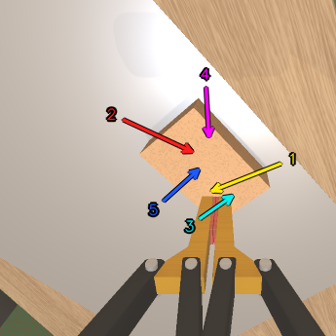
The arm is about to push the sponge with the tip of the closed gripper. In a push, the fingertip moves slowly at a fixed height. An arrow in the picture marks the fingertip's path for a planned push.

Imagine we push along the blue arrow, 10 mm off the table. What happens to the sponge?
It slides along with almost no turn.
